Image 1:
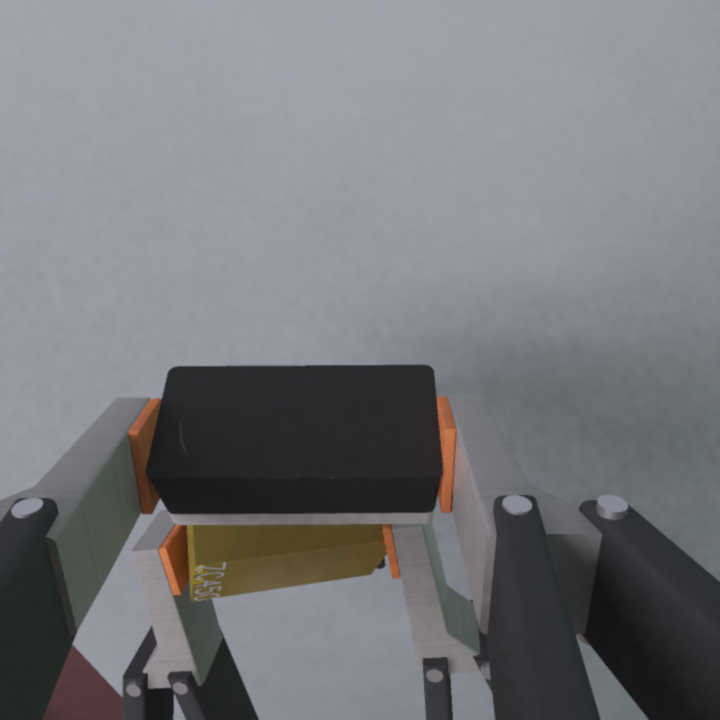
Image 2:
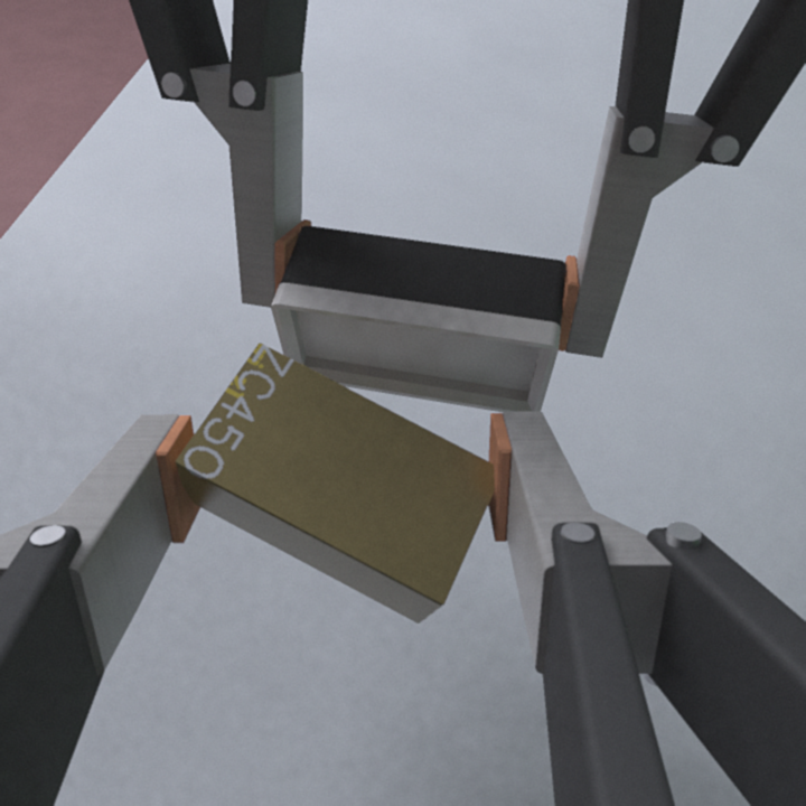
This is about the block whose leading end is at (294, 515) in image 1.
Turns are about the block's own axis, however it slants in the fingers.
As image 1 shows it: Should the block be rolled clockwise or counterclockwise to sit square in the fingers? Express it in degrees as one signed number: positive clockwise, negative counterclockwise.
12
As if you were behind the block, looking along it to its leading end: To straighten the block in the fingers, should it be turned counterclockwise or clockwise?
Counterclockwise
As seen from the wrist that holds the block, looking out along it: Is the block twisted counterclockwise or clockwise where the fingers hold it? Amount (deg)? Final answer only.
Clockwise, 12°
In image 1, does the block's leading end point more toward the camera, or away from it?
Toward
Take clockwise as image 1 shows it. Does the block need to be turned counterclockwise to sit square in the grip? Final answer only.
No
